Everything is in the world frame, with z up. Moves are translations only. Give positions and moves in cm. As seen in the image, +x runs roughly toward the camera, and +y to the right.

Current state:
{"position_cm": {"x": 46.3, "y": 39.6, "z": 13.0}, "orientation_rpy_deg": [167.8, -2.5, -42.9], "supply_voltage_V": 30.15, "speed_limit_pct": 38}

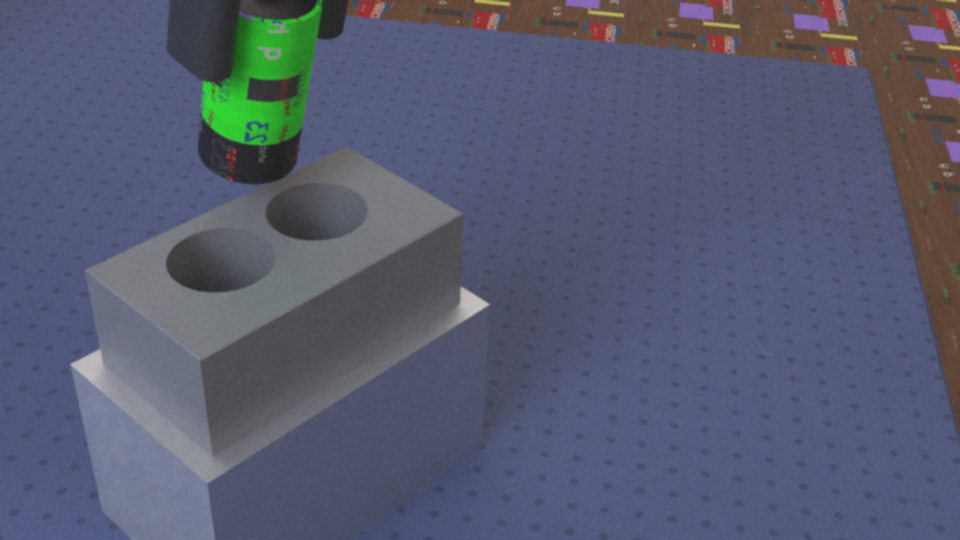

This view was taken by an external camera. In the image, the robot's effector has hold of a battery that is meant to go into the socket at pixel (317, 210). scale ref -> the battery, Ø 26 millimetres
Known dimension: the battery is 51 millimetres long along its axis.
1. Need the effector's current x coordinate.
46.3

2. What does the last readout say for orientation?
[167.8, -2.5, -42.9]

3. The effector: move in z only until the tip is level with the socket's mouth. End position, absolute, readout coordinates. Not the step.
{"x": 46.3, "y": 39.6, "z": 12.0}
